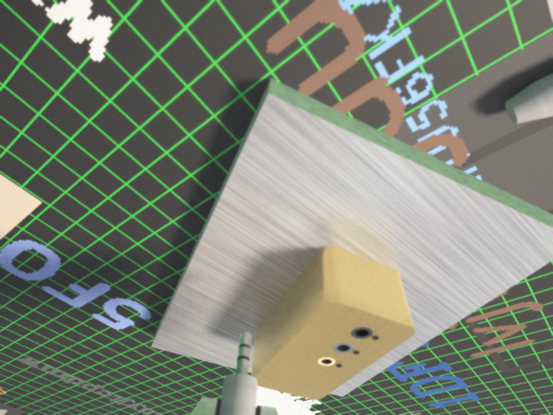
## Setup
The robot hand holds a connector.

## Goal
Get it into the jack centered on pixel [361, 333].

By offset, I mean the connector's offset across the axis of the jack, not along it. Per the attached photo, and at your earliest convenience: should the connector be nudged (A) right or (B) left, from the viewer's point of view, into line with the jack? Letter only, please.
A
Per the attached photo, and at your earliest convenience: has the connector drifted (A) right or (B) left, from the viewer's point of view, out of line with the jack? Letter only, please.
B
